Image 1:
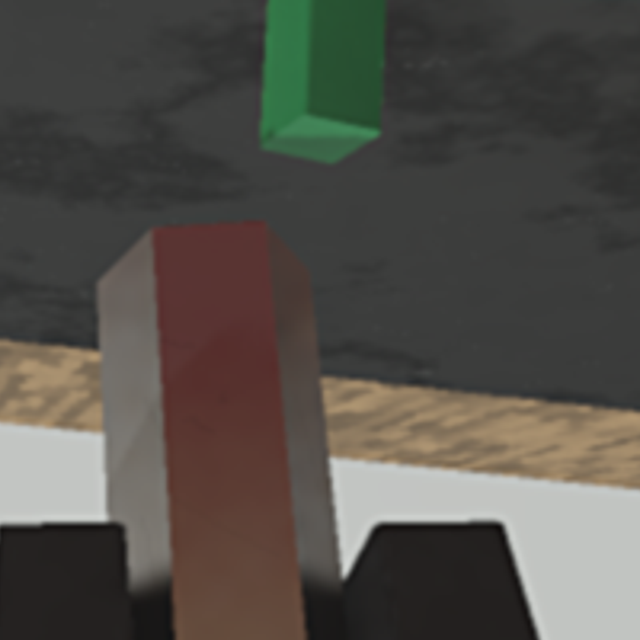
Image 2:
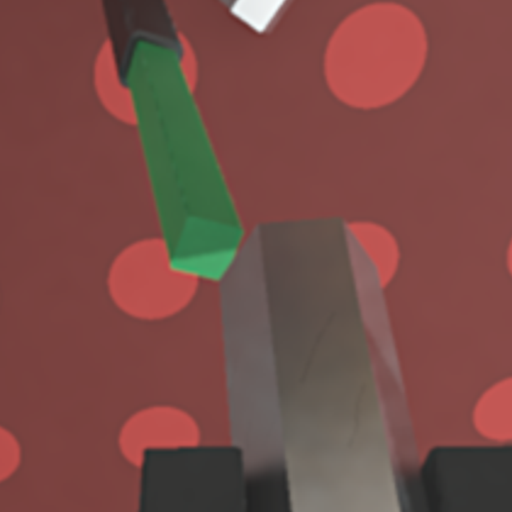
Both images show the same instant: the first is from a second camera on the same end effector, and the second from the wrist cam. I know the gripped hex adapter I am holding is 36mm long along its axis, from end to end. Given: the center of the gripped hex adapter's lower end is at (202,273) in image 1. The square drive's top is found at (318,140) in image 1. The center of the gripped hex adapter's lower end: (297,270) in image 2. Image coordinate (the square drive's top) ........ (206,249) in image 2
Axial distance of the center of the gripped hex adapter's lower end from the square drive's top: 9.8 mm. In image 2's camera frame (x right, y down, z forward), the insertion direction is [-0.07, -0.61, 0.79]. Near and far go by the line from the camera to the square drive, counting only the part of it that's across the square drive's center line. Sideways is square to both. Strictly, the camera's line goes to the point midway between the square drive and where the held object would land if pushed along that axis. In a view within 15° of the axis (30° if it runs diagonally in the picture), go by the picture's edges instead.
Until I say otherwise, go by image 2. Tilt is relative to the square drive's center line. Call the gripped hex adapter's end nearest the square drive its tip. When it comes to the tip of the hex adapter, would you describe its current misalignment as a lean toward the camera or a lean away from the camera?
Toward
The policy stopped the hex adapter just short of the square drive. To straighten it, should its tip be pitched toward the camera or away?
Its tip should be pitched away from the camera.
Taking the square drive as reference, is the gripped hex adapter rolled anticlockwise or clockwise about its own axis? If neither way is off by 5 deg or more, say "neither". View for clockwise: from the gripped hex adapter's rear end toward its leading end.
Clockwise
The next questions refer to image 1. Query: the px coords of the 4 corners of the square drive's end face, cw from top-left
(257,147), (303,114), (383,132), (333,163)
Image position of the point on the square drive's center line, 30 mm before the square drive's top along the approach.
(298,553)
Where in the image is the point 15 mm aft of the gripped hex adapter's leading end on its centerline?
(216,461)
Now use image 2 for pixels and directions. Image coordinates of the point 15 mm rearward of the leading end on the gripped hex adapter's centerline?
(314,387)
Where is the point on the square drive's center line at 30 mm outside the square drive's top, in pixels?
(257,416)
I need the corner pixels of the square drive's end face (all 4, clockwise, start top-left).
(188,215), (244,229), (223,281), (169,268)
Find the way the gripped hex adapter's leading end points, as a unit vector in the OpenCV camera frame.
[0.01, -0.79, 0.61]
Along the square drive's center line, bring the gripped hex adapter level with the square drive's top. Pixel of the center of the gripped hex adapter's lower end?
(277,226)
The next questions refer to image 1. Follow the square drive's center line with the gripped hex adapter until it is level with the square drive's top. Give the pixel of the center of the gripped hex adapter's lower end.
(209,145)
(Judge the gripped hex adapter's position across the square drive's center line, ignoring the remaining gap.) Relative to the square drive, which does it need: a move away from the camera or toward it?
toward
